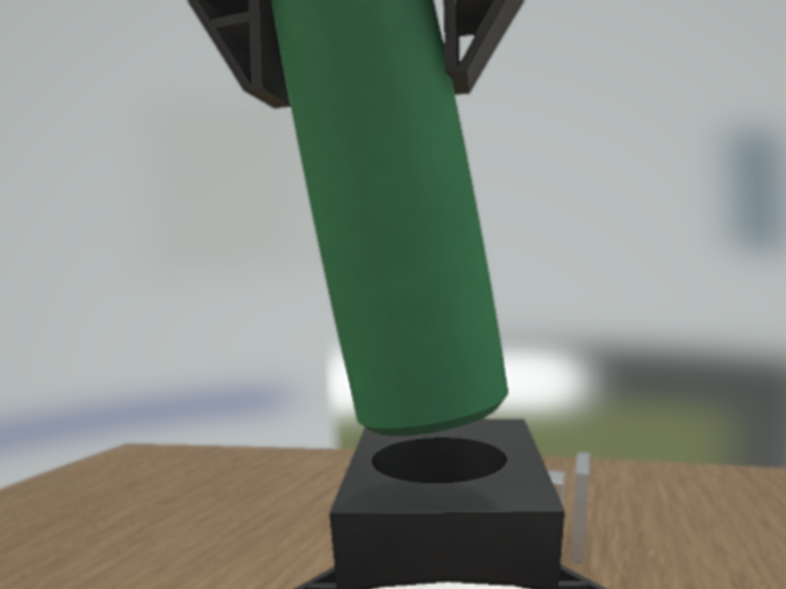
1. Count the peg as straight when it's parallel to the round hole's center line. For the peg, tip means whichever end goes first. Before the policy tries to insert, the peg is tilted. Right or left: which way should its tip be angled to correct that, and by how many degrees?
Left, 10 degrees
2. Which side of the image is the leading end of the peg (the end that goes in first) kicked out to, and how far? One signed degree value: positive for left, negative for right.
-10°
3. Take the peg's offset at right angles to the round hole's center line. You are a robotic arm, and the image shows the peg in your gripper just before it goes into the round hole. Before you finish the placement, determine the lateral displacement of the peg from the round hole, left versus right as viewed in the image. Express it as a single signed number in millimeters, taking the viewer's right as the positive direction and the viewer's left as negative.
-0.7 mm
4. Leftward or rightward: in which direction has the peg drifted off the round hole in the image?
Leftward
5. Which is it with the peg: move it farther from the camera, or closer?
Move it farther from the camera, 13.9 mm.
